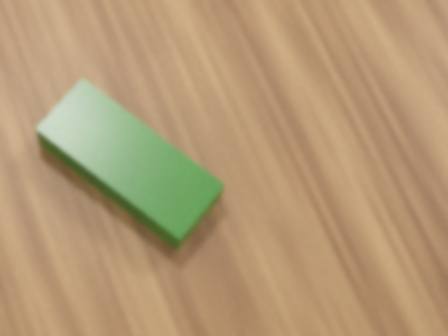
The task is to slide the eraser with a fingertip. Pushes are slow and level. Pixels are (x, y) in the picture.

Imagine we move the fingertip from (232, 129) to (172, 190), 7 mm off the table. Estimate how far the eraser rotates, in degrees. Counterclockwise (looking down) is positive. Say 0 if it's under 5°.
-34
